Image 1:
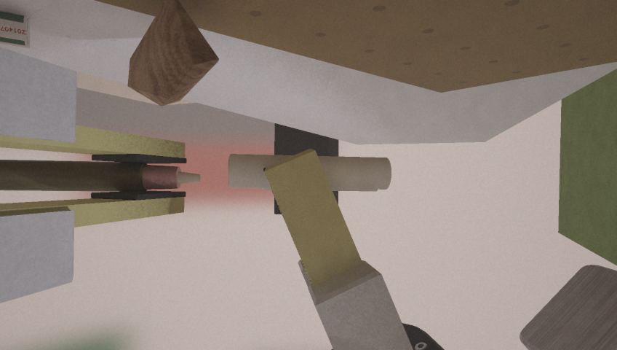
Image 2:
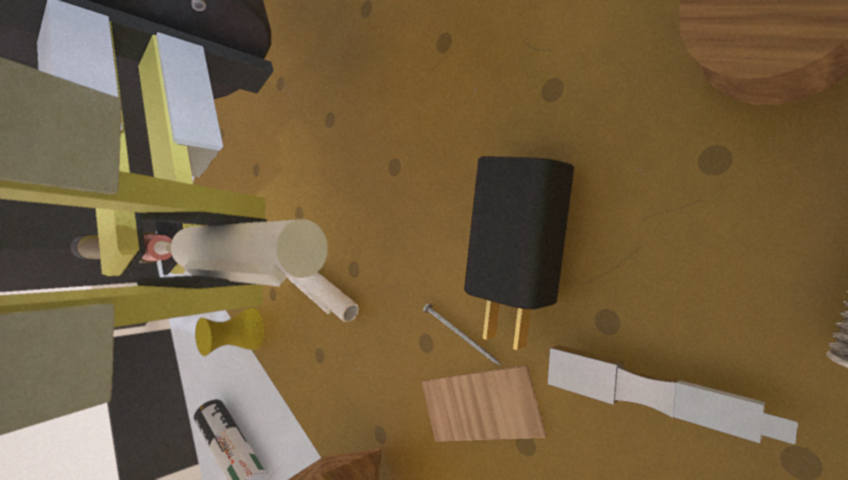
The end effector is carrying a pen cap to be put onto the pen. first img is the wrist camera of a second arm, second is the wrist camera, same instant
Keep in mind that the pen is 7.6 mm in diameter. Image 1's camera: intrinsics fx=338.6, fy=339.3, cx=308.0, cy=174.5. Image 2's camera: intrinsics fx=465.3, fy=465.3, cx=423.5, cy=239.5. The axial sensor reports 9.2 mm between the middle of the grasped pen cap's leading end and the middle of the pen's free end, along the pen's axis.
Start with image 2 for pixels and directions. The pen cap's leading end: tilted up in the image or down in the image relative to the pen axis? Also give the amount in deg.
0°

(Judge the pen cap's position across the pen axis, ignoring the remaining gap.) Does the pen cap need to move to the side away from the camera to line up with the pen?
No

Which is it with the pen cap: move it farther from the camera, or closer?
Move it closer to the camera, 2.4 mm.

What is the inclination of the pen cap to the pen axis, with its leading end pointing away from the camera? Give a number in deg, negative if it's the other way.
0

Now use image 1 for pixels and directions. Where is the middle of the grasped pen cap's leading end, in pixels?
(229, 170)

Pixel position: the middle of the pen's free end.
(199, 177)

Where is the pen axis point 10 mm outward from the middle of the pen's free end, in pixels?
(232, 178)

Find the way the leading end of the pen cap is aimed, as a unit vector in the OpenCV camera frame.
[-0.99, -0.02, -0.13]

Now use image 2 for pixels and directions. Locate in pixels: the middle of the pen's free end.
(169, 247)

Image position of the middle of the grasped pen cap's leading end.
(192, 247)

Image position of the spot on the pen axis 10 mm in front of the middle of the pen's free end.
(184, 247)

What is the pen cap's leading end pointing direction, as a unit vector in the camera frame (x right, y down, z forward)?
[-0.73, 0.01, 0.68]

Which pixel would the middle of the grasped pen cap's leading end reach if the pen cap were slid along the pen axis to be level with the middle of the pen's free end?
(179, 247)

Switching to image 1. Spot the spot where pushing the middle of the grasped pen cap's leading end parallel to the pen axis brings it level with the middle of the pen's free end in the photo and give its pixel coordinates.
(199, 170)
